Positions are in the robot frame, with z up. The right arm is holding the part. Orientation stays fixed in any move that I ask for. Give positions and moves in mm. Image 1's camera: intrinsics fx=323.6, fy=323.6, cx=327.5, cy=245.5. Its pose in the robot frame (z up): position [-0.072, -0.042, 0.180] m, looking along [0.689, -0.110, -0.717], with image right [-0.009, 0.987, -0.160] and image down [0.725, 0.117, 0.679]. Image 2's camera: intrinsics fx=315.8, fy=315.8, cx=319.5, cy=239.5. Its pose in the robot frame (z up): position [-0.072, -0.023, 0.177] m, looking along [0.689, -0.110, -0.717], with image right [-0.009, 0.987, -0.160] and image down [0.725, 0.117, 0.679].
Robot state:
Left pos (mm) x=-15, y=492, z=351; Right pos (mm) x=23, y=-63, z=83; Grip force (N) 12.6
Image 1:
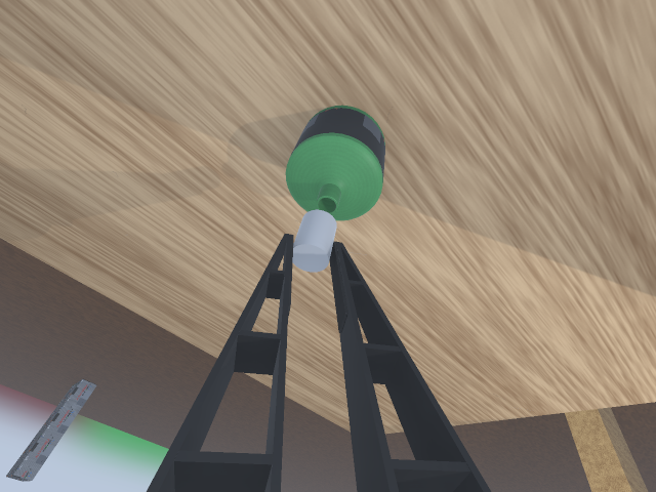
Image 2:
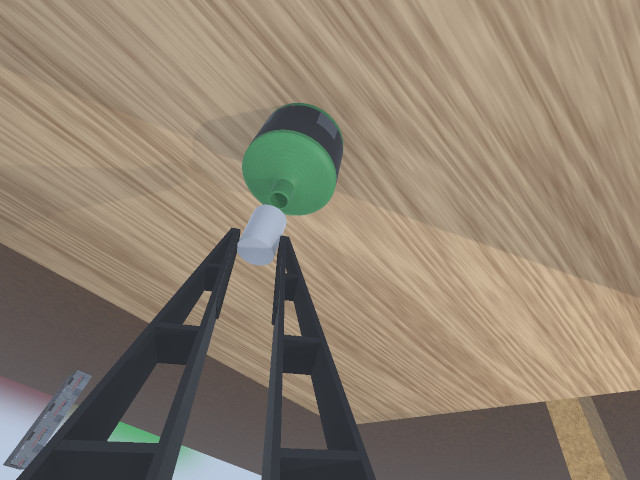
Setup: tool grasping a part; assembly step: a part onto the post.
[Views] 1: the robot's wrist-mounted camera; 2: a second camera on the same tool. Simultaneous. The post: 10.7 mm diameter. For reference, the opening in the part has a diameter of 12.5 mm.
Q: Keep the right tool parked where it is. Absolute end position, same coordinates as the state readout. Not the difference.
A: x=23, y=-63, z=83
